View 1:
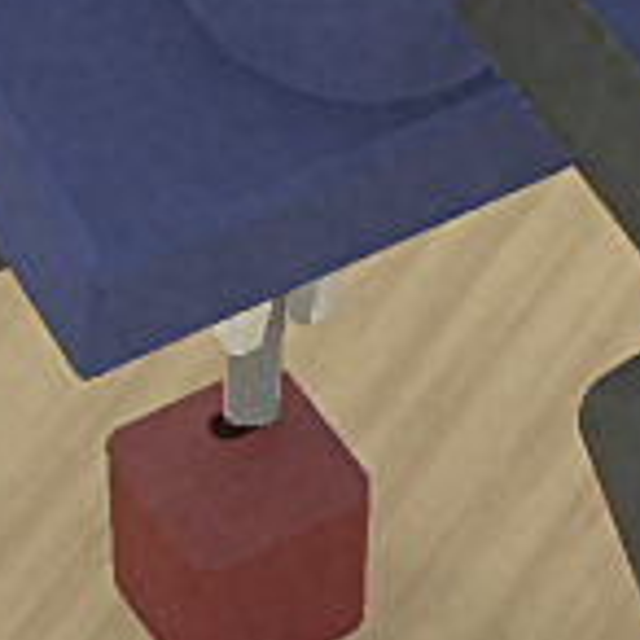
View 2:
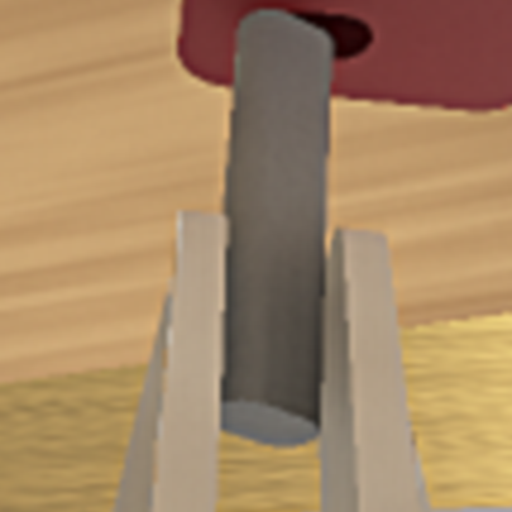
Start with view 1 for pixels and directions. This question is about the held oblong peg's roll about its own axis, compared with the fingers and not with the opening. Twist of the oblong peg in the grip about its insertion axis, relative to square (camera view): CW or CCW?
CW

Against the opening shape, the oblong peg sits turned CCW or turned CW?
CW

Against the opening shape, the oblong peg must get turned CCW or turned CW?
CCW

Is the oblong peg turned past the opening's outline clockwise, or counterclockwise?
clockwise

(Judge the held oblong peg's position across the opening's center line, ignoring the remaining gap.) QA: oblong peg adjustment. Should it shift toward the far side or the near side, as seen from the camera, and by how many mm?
Near side, 2.1 mm

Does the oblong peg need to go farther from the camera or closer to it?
Closer to the camera, by 2.1 mm.

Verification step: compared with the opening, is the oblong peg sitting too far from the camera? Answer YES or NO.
YES

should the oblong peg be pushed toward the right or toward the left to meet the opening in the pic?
toward the left

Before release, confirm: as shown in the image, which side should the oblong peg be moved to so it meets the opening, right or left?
Left

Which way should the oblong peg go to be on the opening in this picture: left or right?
left
